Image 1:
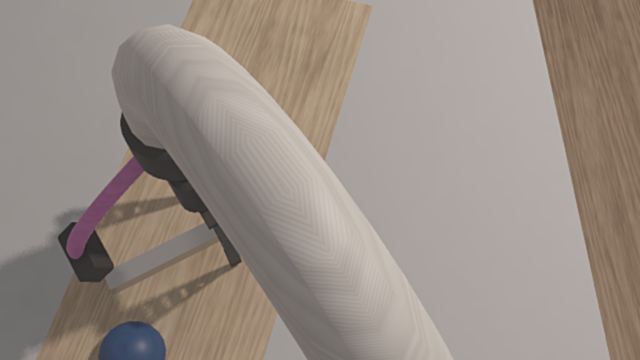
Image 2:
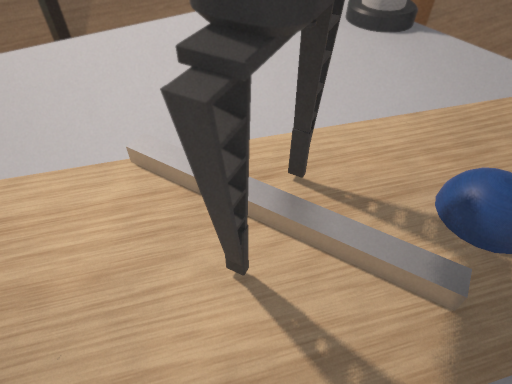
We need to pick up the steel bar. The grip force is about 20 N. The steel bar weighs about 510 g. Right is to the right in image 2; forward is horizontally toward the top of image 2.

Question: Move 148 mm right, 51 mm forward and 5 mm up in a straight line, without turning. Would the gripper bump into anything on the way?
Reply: Yes
